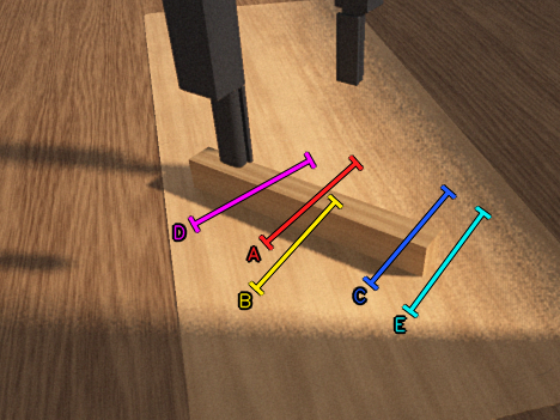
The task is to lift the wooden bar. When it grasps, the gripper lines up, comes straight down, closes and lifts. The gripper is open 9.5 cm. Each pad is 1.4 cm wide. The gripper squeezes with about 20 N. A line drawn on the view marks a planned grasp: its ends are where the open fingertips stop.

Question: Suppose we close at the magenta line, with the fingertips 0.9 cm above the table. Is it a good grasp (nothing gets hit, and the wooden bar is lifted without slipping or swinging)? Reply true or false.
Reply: true
